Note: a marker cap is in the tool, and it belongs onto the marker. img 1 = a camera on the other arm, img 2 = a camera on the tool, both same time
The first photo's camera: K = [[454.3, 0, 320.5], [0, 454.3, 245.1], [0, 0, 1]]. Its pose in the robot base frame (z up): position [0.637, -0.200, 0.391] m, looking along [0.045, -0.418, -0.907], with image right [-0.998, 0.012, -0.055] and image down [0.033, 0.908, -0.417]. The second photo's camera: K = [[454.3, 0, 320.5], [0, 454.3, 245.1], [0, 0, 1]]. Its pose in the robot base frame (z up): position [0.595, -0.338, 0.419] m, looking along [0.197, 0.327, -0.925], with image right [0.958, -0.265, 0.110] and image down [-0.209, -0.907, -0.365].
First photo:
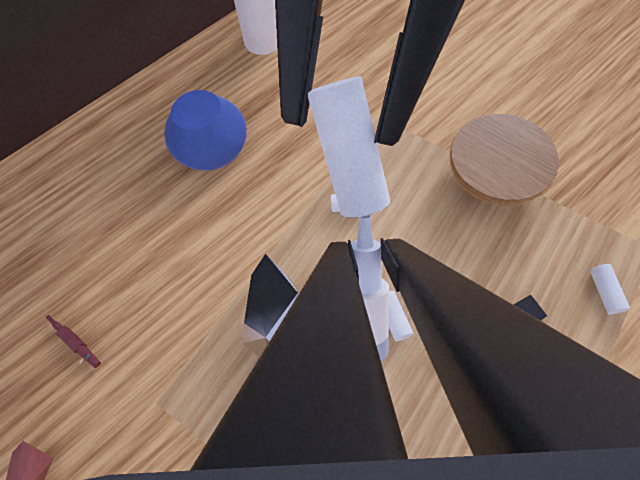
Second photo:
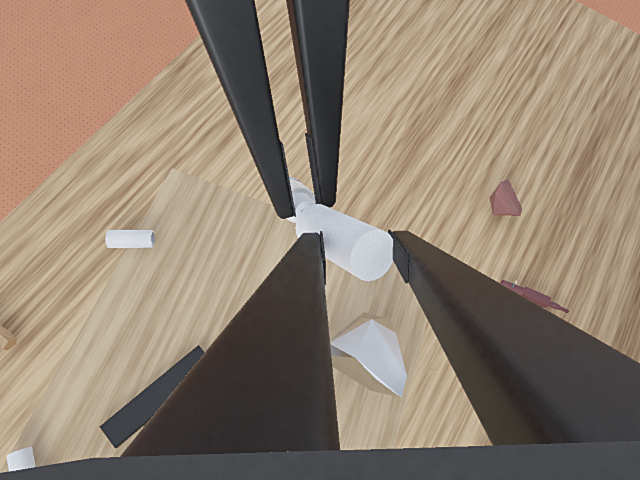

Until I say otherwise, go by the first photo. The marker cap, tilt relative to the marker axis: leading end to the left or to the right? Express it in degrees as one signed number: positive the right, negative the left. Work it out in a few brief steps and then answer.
Leading end at (365, 207)
30 mm back along its center line: (342, 117)
If it were straight, that would be at (364, 114)
The difference has a component of 22.6 px to the left
At about 3.31 px/mm, that's 22.6 / 3.31 = 6.8 mm
Its back end leans asin(6.8 / 30) = 13° that way, so its leading end points to the right
Answer: 13
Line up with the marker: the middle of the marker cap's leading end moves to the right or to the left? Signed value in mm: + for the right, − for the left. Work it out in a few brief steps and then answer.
Leading end at (365, 207), marker at (364, 216)
Gap along the axis ≈ 2.6 mm
Pushed straight on, it lands at (365, 214)
Its miss has a component of 0.5 px to the right
Scale that way ≈ 3.04 px/mm
Offset = 0.5 / 3.04 = 0.2 mm
Answer: -0.2
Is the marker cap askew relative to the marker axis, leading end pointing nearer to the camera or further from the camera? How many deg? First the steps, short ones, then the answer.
If it were straight, the marker cap would be seen about 69° from end-on
It's seen about 71° from end-on
Its back end leans 71 - 69 = 2° further from the camera, so its leading end points nearer to the camera
Answer: 2° nearer
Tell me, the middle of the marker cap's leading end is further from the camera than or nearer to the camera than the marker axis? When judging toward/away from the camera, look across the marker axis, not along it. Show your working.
The first photo: leading end at (365, 207), marker at (364, 216)
The second photo: leading end at (315, 225), marker at (313, 219)
Let g be the gap along the axis, d the offset away from the first photo's camera, and s the offset to the right in the first photo
s ≈ 0.2 mm
In the first photo it looks 3.0 mm out along the axis: 0.93 g + 0.38 d = 3.0
In the second photo it looks -1.1 mm across the axis (right is positive): -0.61 d - 0.79 s = -1.1
Solving: g = 2.6 mm, d = 1.5 mm
Answer: Further
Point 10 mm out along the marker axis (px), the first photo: (364, 187)
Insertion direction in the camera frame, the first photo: [0.05, 0.90, 0.44]
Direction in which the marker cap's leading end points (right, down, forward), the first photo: [0.27, 0.88, 0.38]
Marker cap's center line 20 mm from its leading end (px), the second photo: (341, 239)
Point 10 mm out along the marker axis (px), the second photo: (319, 226)
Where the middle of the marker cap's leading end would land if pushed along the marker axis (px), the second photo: (313, 223)
